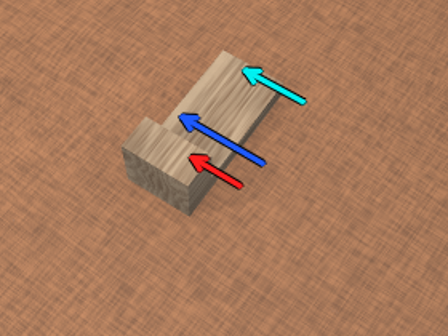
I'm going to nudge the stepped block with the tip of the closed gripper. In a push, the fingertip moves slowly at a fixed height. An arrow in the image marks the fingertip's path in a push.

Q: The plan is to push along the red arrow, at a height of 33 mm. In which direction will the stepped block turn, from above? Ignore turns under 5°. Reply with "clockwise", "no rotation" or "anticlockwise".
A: clockwise
